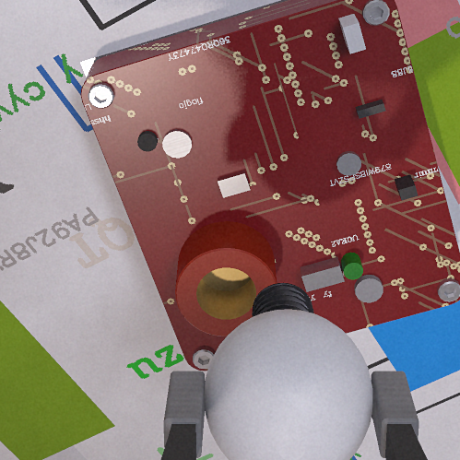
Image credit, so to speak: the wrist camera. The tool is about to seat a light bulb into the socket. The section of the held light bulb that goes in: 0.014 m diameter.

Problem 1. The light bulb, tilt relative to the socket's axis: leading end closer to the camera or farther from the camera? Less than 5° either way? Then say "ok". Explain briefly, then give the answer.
Leading end at (282, 308)
30 mm back along its center line: (287, 387)
If it were straight, that would be at (291, 394)
The difference has a component of 7.0 px closer to the camera
At about 4.28 px/mm, that's 7.0 / 4.28 = 1.6 mm
Its rear end leans asin(1.6 / 30) = 3° that way, so its leading end points farther from the camera
Final answer: ok
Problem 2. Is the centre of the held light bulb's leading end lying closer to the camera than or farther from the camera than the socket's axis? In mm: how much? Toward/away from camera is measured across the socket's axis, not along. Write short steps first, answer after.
Leading end at (282, 308), socket at (226, 293)
Gap along the axis ≈ 28.9 mm
Pushed straight in, it lands at (275, 245)
Its miss has a component of 45.6 px closer to the camera
Scale that way ≈ 3.41 px/mm
Offset = 45.6 / 3.41 = 13.4 mm
Final answer: Closer, 13.4 mm
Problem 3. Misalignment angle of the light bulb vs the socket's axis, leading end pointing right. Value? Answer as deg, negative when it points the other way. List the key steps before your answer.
Leading end at (282, 308)
30 mm back along its center line: (287, 387)
If it were straight, that would be at (291, 394)
The difference has a component of 3.6 px left
At about 5.19 px/mm, that's 3.6 / 5.19 = 0.7 mm
Its rear end leans asin(0.7 / 30) = 1° that way, so its leading end points right
Final answer: 1
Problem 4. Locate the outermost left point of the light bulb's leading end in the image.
(252, 310)
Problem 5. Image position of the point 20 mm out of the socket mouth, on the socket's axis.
(226, 339)
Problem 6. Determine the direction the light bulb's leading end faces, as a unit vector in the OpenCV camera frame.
[0.00, -0.31, 0.95]
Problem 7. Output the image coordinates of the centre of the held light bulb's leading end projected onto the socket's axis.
(226, 361)
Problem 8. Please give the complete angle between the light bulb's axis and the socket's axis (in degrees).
3°
